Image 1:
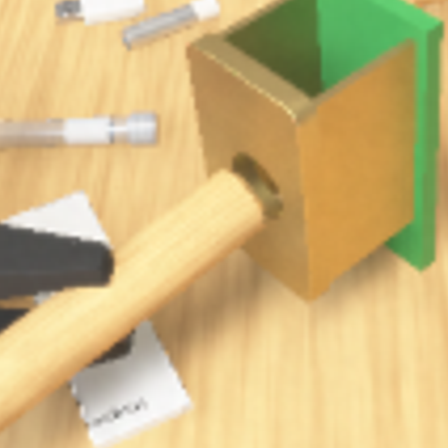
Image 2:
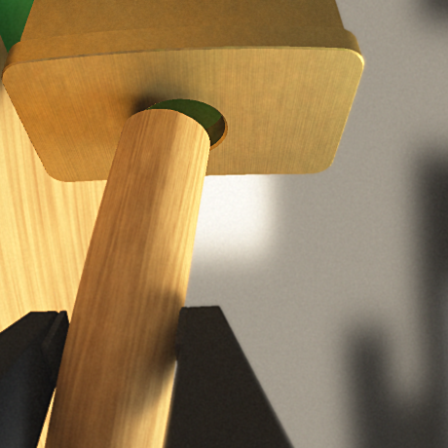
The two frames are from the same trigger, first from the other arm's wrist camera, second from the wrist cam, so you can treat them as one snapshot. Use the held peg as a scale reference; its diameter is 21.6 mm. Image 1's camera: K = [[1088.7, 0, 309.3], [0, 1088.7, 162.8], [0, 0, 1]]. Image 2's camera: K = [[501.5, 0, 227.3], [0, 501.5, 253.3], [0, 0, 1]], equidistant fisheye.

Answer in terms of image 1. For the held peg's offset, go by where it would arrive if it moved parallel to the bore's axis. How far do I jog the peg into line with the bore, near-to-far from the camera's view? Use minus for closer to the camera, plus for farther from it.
-4 mm
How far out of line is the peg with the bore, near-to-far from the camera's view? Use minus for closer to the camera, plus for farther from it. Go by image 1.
+4 mm
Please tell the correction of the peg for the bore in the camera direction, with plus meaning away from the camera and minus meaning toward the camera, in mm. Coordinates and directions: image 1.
-4 mm
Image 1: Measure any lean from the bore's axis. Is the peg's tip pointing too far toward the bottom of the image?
No
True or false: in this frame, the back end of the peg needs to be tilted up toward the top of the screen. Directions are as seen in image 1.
True
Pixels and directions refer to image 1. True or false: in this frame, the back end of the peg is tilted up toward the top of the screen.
False
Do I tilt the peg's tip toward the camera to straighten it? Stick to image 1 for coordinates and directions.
No.
